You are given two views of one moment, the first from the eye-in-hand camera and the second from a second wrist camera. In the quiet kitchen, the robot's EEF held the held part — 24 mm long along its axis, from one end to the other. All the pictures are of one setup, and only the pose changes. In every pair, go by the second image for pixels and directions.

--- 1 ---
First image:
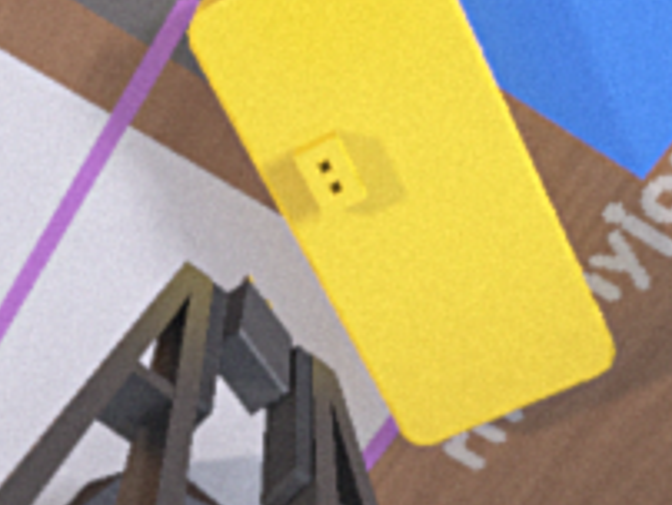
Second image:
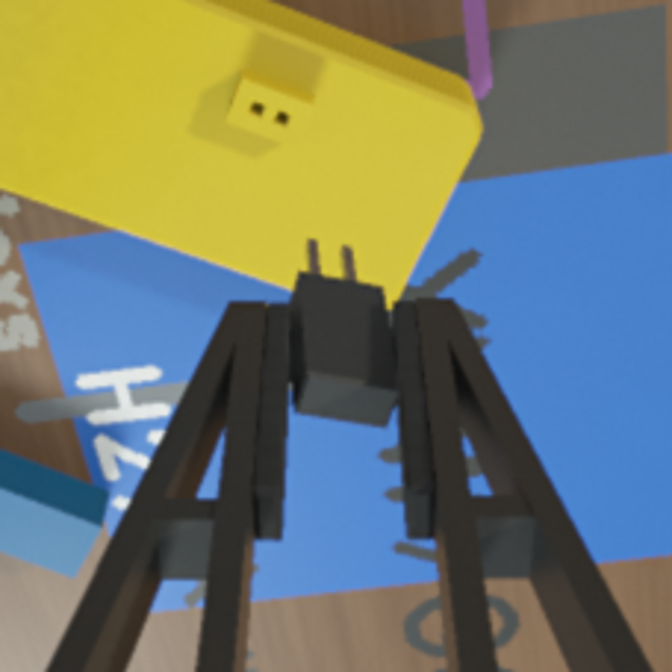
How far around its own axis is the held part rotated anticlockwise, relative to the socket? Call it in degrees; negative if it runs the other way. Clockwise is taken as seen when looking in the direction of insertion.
+8
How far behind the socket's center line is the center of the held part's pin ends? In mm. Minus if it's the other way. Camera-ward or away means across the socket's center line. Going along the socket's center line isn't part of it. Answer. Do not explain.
-4
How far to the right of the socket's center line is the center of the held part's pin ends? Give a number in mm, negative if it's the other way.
+7
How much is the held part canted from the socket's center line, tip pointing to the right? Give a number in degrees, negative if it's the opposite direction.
-4
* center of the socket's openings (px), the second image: (269, 114)
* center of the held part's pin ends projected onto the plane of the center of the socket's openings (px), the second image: (326, 85)
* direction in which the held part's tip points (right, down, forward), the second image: [-0.05, -0.56, 0.83]

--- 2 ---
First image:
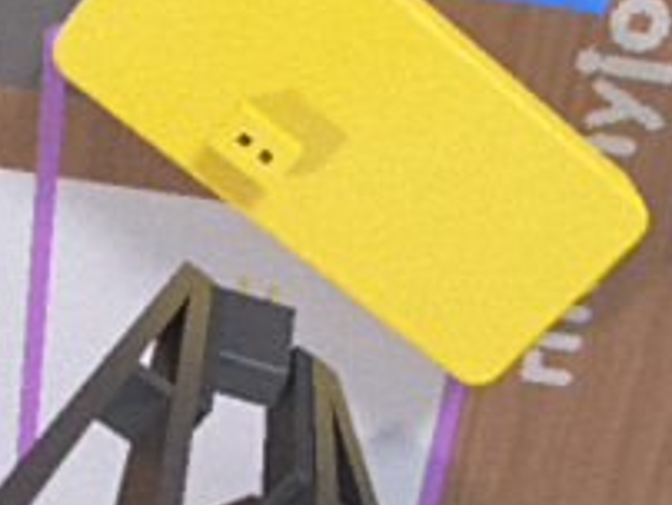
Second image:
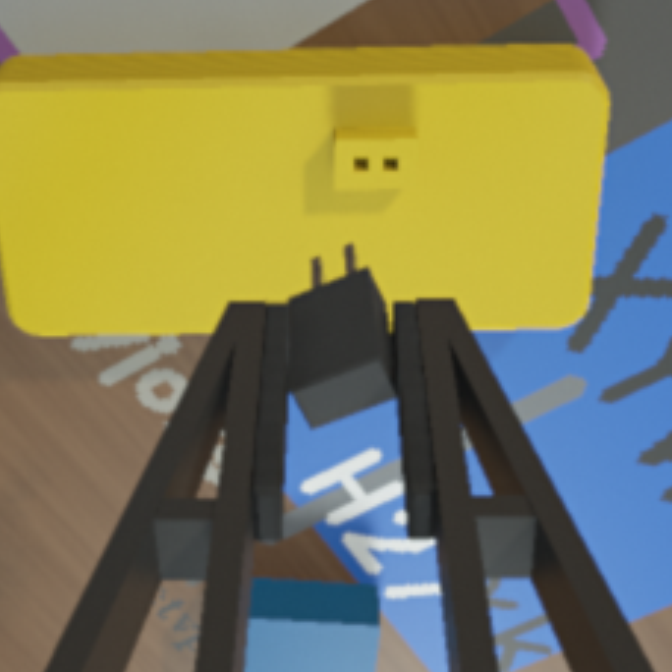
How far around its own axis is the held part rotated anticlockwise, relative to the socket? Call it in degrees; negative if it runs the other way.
+23
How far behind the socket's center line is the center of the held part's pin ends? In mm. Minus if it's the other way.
-3
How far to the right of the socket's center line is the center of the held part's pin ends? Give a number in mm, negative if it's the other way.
-5
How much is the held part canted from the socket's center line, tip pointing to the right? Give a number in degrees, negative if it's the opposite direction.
-2
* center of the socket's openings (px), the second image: (376, 164)
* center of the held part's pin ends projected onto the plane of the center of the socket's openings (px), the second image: (333, 140)
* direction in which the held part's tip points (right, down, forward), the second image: [-0.02, -0.50, 0.87]

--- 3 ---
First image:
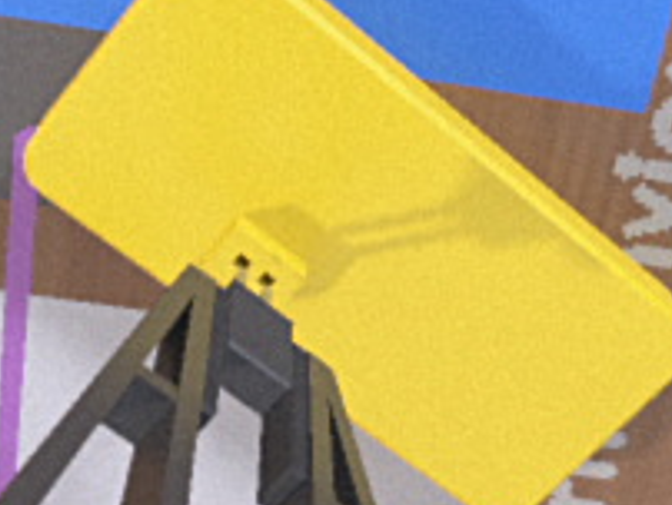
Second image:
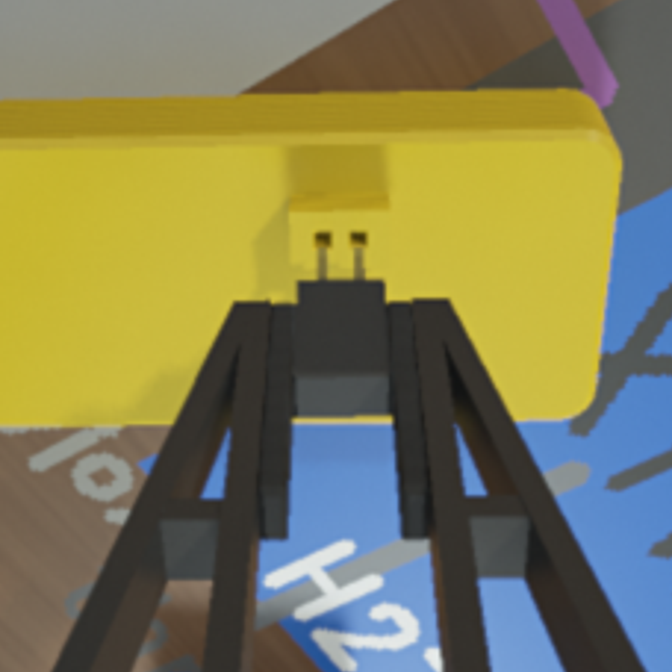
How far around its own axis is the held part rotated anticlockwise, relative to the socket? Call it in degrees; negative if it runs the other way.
0
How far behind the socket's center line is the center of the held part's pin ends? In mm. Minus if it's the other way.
0
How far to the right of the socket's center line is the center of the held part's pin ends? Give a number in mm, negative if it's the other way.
0
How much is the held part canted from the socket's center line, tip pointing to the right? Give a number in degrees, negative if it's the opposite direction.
0
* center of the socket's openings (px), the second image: (340, 240)
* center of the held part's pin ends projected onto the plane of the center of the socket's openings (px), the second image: (340, 240)
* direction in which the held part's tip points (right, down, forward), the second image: [0.02, -0.52, 0.85]

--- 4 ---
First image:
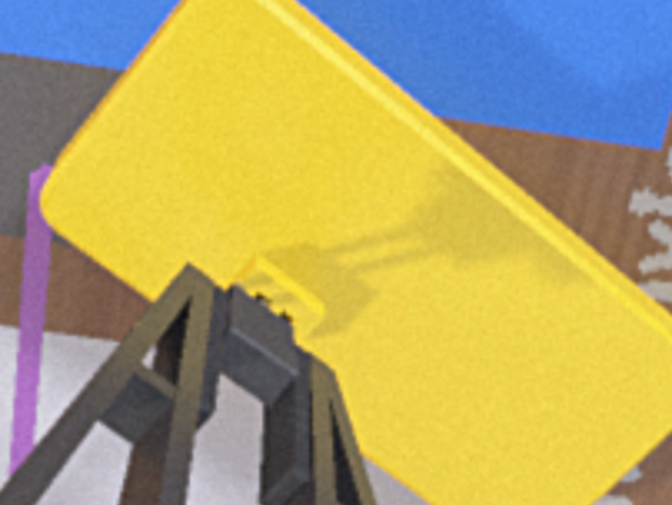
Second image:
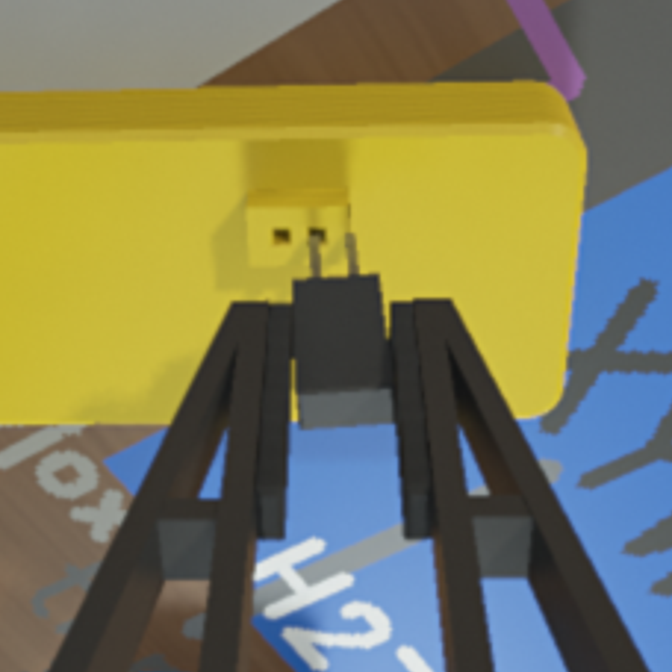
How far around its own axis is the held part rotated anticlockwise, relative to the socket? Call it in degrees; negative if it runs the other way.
+2
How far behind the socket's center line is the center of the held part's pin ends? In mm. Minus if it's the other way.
0
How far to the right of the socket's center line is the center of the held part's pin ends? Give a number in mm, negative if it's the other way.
+3
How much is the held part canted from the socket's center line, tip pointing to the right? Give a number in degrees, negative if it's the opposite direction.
-3
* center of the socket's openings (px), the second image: (298, 237)
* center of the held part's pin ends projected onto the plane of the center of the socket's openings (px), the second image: (332, 236)
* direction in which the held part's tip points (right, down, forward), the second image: [-0.03, -0.62, 0.79]

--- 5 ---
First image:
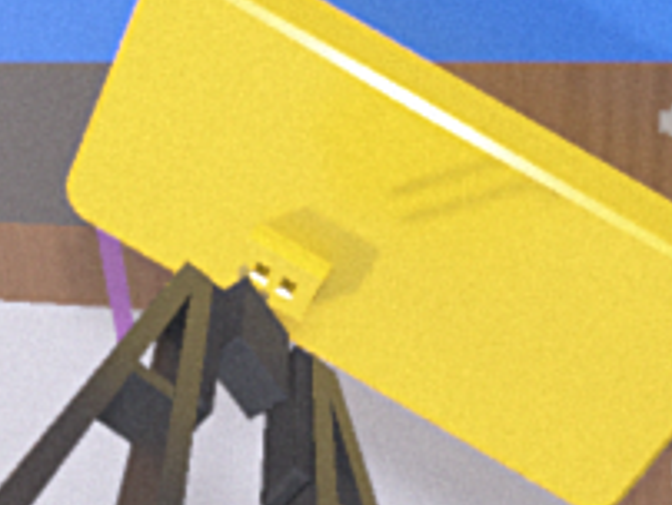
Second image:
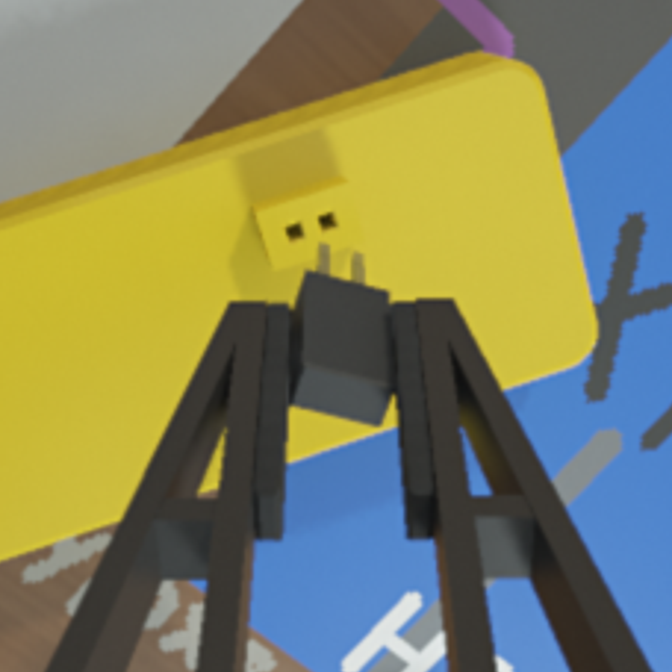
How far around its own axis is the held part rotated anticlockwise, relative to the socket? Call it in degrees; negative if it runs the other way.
-31
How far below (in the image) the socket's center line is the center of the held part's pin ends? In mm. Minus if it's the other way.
+1
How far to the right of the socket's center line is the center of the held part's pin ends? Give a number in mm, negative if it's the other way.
+2
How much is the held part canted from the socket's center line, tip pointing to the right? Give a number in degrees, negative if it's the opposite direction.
+10
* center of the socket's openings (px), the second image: (311, 227)
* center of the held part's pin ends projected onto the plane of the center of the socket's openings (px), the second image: (330, 239)
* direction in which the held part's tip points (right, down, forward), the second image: [0.02, -0.52, 0.85]
